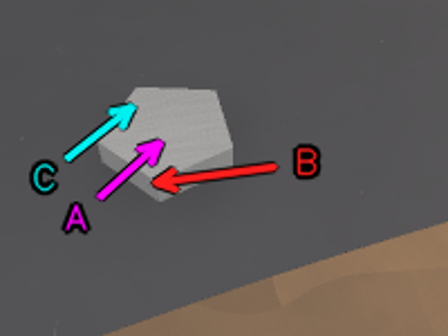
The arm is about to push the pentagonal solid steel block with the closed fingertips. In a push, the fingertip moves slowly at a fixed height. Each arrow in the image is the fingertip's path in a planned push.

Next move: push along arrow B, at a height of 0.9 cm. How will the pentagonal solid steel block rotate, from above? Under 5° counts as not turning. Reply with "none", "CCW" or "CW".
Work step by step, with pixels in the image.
The push goes from (273, 167) to (156, 182).
In the image, it goes mostly left.
The center of mass is at (168, 138).
The push's line passes below the center of mass.
Pushing left, below the center of mass, turns it clockwise.
Answer: CW
